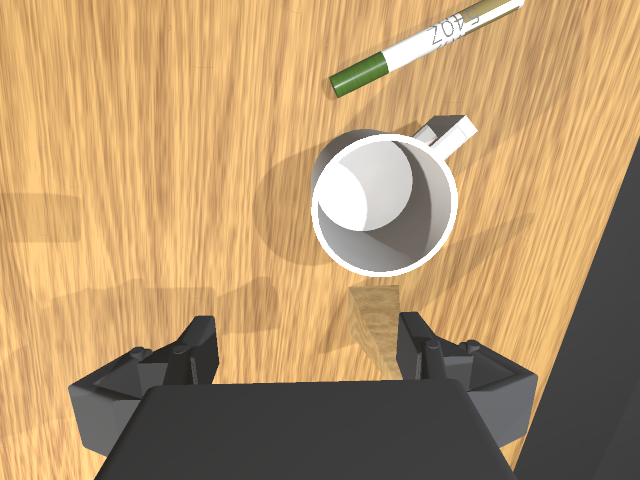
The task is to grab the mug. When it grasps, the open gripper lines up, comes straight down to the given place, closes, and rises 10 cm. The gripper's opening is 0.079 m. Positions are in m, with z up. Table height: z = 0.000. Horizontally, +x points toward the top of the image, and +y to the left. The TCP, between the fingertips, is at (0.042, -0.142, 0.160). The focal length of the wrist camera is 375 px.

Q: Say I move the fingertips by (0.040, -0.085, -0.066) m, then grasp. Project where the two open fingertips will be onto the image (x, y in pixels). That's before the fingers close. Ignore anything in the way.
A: (385, 213) and (521, 211)

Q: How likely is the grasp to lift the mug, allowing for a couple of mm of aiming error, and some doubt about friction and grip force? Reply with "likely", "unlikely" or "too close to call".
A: unlikely
